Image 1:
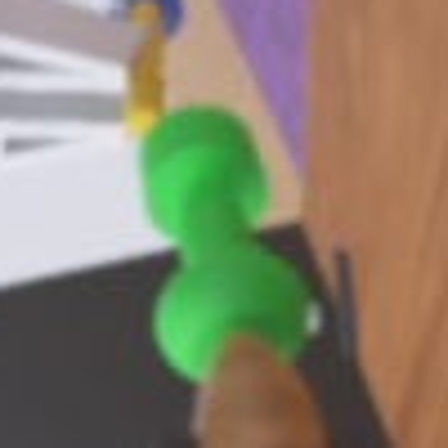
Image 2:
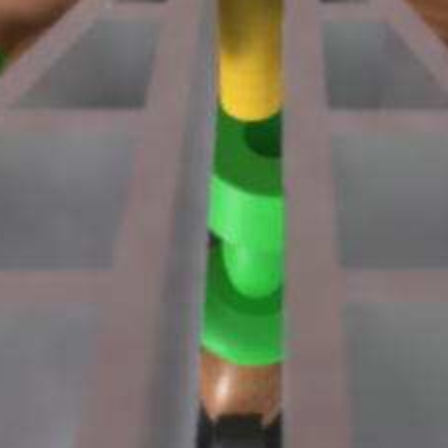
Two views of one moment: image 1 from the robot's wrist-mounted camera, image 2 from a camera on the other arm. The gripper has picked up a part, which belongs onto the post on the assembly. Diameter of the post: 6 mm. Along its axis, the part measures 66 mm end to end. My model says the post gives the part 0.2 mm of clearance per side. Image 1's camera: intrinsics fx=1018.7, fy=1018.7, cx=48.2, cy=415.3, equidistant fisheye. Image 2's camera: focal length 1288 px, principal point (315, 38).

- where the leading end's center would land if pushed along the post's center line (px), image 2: (272, 56)
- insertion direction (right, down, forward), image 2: [0.02, -0.75, -0.66]
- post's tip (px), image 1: (145, 127)
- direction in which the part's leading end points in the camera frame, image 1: [-0.02, -0.75, 0.66]

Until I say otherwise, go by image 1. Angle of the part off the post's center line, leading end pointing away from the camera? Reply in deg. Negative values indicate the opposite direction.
-4

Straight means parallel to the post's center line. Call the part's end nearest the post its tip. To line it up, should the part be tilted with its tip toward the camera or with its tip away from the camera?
Tilt it 4° with its tip away from the camera.

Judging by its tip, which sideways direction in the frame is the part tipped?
Left

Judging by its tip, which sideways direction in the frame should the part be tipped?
Right
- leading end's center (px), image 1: (196, 154)
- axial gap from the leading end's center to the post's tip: 11.4 mm
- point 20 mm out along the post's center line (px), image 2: (254, 235)
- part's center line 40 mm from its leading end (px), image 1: (243, 362)
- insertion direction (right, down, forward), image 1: [0.08, -0.70, 0.71]
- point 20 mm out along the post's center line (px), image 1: (145, 199)

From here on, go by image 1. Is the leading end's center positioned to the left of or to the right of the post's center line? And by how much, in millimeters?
right, 7.0 mm

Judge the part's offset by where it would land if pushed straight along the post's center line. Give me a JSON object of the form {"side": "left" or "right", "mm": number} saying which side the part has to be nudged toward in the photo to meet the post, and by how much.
{"side": "left", "mm": 7.0}

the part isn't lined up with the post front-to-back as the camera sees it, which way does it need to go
back, away from the camera
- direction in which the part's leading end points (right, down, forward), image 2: [0.10, -0.68, -0.72]
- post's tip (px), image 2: (251, 103)
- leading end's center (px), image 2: (272, 134)
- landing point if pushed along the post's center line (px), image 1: (193, 115)

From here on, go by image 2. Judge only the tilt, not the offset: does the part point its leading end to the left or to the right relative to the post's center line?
right

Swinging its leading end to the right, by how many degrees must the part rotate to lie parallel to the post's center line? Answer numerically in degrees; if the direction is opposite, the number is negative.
-4

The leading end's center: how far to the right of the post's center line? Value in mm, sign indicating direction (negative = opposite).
+2.1
